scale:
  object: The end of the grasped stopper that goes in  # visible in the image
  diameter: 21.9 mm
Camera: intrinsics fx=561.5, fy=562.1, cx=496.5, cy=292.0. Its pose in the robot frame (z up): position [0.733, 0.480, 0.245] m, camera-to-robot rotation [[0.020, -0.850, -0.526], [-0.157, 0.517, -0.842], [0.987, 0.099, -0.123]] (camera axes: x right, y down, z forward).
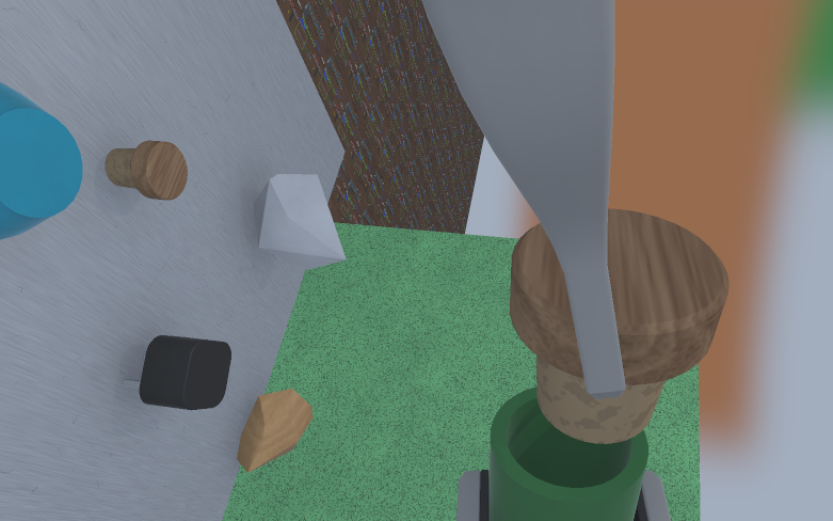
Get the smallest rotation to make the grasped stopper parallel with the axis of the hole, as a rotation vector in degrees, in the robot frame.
[0, 0, -6]
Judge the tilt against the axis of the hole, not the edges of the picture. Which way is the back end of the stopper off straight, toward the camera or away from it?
Toward the camera, by 6°.
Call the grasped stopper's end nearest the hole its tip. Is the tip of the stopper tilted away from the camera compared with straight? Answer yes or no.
yes
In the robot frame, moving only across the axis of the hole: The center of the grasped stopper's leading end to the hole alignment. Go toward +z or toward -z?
-z
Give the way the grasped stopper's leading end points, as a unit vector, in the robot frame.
[-0.99, -0.11, -0.01]
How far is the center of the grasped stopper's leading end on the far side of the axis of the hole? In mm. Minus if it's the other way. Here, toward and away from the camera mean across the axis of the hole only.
1.7
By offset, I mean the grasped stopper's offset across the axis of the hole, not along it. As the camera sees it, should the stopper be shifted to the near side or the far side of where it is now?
the near side
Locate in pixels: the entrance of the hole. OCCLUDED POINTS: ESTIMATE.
(568, 436)
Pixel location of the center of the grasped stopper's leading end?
(594, 396)
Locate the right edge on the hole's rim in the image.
(632, 447)
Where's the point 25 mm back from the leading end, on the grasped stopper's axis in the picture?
(614, 281)
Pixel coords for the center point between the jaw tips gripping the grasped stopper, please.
(600, 312)
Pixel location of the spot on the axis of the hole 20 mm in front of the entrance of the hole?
(579, 348)
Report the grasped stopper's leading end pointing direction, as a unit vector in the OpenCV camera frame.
[-0.01, 0.79, 0.61]
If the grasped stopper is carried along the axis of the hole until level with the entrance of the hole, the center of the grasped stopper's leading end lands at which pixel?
(588, 433)
